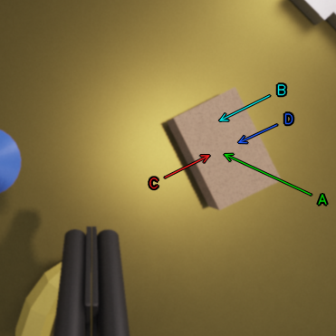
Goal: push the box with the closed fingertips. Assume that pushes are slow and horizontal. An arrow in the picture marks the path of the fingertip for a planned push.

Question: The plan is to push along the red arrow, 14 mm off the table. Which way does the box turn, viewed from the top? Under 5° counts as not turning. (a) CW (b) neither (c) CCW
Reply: b
